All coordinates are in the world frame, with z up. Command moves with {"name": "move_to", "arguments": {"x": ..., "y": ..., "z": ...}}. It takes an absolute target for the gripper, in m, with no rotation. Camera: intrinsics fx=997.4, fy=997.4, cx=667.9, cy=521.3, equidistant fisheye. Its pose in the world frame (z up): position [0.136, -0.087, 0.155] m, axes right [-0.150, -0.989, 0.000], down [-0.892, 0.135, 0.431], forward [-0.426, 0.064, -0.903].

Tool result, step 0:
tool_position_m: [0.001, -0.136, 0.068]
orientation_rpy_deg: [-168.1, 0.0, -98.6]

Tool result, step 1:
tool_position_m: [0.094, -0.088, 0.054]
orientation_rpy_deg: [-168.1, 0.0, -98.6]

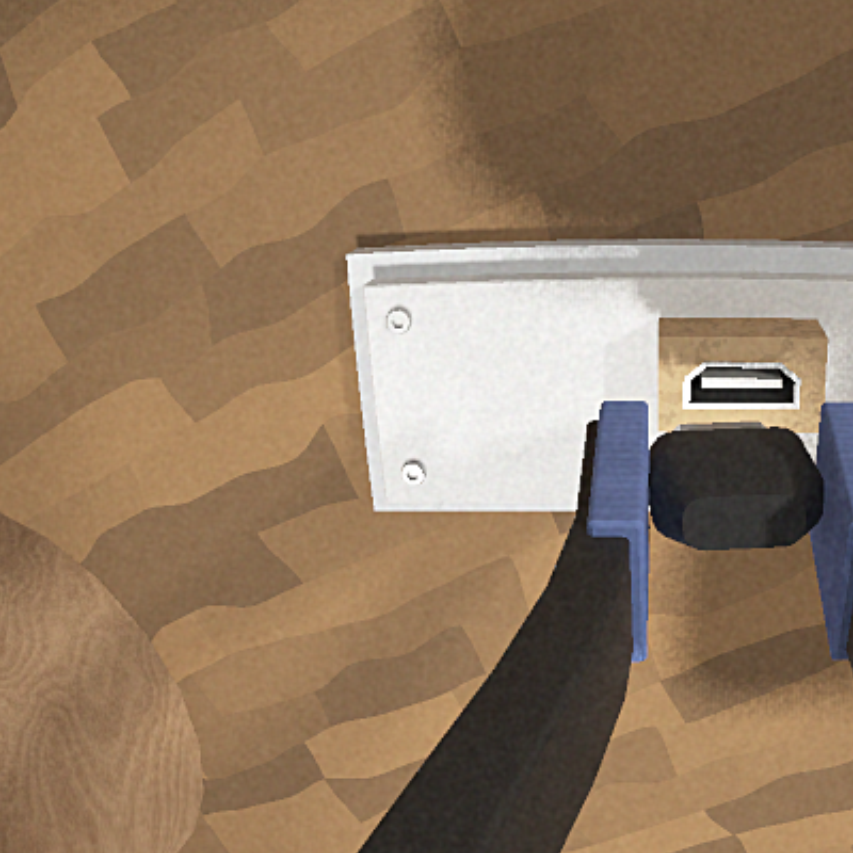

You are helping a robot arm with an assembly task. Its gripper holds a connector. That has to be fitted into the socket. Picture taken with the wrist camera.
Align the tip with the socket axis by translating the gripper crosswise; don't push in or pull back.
{"name": "move_to", "arguments": {"x": 0.095, "y": -0.092, "z": 0.054}}
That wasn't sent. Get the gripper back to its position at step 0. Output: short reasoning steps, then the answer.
Now at [0.094, -0.088, 0.054]
Move by [-0.093, -0.048, 0.014]
x: 0.094 - 0.093 = 0.001
y: -0.088 - 0.048 = -0.136
z: 0.054 + 0.014 = 0.068
Answer: {"name": "move_to", "arguments": {"x": 0.001, "y": -0.136, "z": 0.068}}
